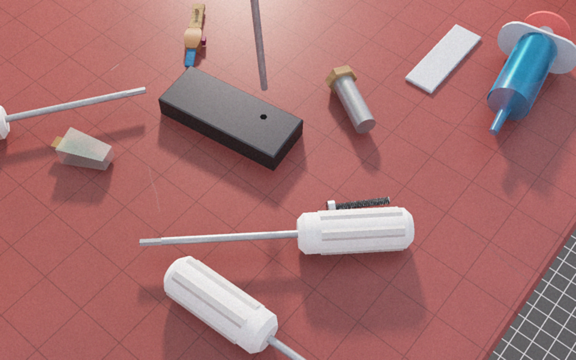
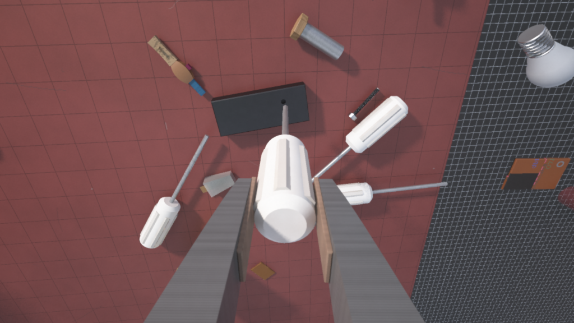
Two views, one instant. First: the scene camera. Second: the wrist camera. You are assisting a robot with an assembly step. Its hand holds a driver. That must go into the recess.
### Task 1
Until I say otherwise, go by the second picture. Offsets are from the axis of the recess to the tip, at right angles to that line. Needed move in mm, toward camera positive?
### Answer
-1 mm

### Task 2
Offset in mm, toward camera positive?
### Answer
1 mm

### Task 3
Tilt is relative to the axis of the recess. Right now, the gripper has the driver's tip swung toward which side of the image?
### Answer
Right

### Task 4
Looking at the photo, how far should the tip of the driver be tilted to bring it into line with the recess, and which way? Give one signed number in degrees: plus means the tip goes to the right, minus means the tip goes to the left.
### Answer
-5°

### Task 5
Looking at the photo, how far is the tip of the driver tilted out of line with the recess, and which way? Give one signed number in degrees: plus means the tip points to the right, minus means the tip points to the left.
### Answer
5°
